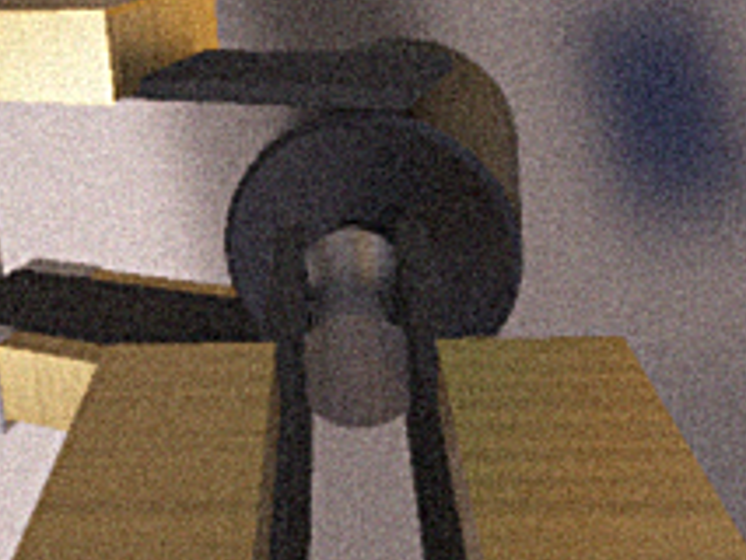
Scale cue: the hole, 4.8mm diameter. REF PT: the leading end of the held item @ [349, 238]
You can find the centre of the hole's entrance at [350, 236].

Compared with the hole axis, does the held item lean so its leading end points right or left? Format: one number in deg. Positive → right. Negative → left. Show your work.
Leading end at [349, 238]
30 mm back along its center line: [355, 342]
If it were straight, that would be at [311, 340]
The difference has a component of 41.6 px right
At about 9.49 px/mm, that's 41.6 / 9.49 = 4.4 mm
Its tail end leans asin(4.4 / 30) = 8° that way, so its leading end points left
So: -8
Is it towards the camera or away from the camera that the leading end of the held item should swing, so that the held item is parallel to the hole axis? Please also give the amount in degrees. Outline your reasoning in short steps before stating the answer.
Leading end at [349, 238]
30 mm back along its center line: [355, 342]
If it were straight, that would be at [311, 340]
The difference has a component of 12.8 px towards the camera
At about 8.27 px/mm, that's 12.8 / 8.27 = 1.5 mm
Its tail end leans asin(1.5 / 30) = 3° that way, so its leading end points away from the camera
So: towards, 3 degrees
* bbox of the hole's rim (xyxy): [332, 220, 368, 253]
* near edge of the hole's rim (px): [356, 221]
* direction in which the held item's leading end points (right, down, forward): [0.12, -0.26, 0.96]
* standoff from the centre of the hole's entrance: 0.4 mm
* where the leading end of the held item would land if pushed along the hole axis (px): [350, 237]
